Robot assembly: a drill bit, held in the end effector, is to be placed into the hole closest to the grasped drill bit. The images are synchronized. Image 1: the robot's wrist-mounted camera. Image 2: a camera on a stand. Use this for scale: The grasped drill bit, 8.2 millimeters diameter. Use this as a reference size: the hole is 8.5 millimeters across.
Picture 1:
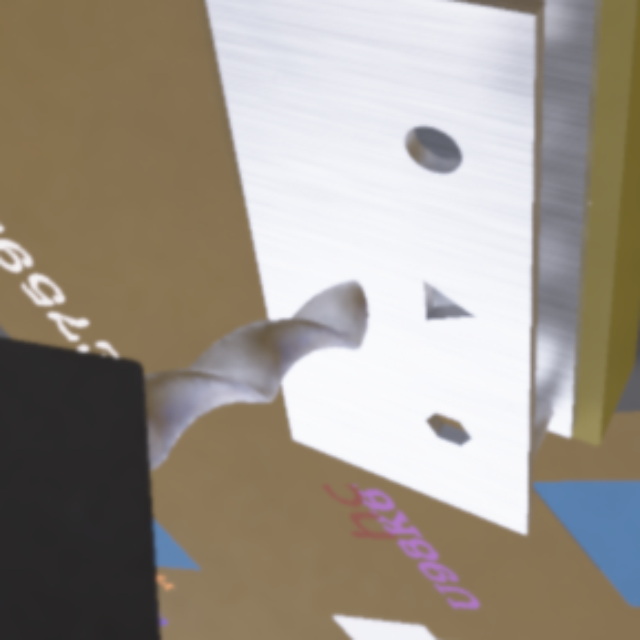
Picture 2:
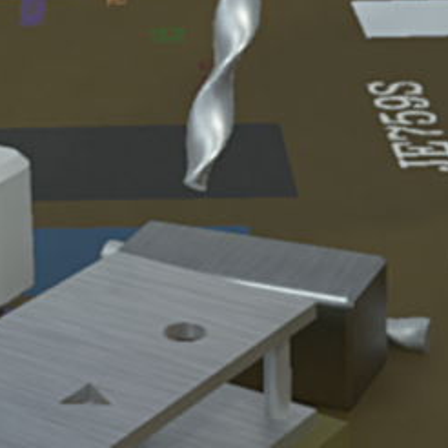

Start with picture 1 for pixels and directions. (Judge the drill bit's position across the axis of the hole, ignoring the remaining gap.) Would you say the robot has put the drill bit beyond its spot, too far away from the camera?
No
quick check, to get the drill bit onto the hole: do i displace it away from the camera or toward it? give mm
away from the camera, 1.1 mm
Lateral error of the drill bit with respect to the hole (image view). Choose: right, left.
Right
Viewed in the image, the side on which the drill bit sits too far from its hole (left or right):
Right
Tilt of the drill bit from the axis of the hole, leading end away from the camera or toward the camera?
away
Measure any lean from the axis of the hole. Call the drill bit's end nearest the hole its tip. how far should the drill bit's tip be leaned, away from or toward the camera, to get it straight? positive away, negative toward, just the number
-29°
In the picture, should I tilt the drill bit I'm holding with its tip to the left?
Yes
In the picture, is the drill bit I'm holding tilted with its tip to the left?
No
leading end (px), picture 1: [355, 312]
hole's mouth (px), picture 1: [432, 150]
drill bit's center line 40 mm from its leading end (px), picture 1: [165, 411]
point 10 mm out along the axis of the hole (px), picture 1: [401, 197]
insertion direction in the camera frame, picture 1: [0.55, -0.63, 0.55]
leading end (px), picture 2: [194, 185]
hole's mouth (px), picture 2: [184, 332]
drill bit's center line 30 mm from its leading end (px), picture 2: [233, 31]
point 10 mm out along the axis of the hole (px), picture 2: [183, 282]
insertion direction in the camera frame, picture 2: [0.05, 0.97, 0.22]
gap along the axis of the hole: 0.0299 m
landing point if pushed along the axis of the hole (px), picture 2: [197, 336]
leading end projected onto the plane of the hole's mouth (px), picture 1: [453, 156]
